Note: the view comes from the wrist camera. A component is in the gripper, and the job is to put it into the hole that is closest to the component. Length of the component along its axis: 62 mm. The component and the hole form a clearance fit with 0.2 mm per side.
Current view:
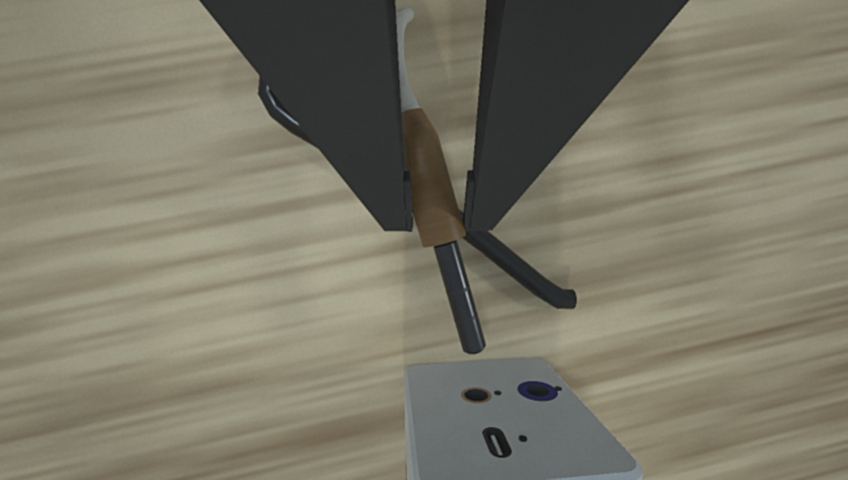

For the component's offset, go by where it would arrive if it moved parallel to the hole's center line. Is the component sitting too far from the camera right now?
No
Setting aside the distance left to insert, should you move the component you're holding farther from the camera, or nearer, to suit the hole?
Farther
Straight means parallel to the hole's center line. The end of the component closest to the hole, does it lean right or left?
It leans right.
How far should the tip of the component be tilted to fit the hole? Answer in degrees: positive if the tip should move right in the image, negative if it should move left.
-15°
